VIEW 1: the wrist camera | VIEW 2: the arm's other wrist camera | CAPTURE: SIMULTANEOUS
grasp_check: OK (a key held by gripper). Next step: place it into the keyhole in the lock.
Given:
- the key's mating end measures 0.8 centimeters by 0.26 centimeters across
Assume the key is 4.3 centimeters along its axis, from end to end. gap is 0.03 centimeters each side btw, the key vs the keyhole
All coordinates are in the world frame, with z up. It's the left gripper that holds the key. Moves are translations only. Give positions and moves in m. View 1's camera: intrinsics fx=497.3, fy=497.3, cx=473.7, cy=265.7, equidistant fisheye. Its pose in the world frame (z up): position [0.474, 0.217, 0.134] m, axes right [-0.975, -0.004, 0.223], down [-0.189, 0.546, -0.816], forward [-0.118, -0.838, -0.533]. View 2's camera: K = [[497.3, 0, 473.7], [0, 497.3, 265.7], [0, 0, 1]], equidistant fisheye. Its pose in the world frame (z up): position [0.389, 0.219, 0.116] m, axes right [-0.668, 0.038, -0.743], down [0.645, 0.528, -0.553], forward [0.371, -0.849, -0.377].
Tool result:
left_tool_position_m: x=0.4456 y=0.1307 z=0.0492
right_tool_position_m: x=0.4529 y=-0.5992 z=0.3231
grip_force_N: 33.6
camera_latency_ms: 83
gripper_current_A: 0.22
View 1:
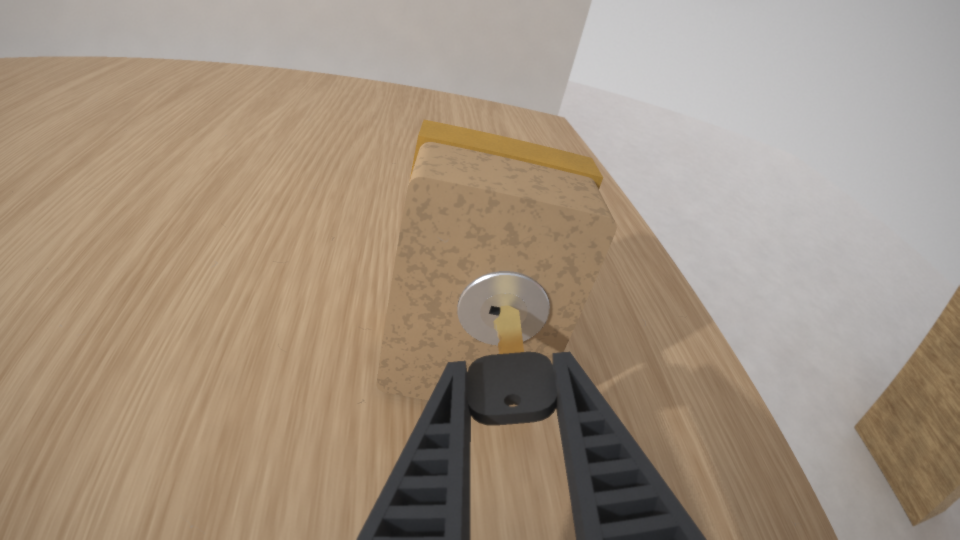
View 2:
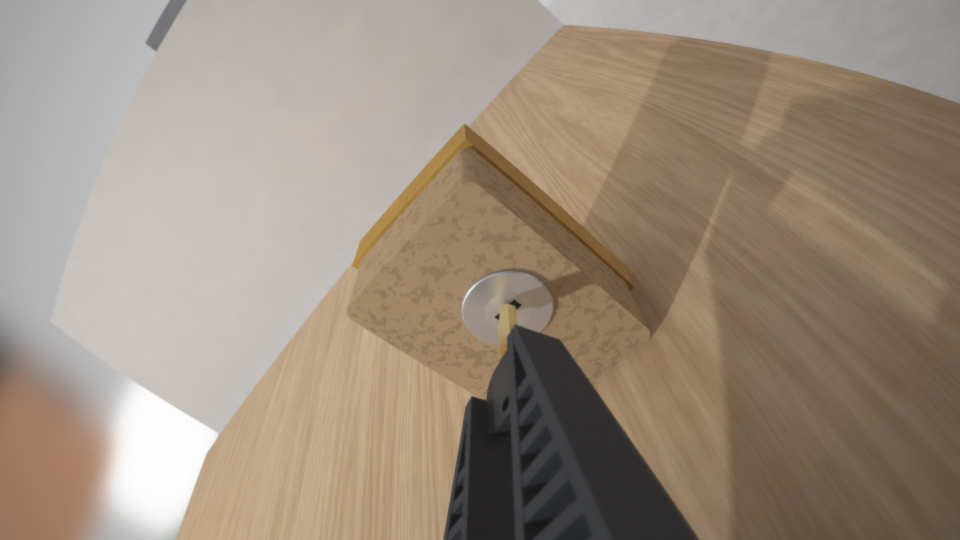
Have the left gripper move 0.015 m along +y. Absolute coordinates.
x=0.4456 y=0.1457 z=0.0492
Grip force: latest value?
33.6 N
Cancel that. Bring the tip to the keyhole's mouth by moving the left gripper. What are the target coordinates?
x=0.4456 y=0.1305 z=0.0479
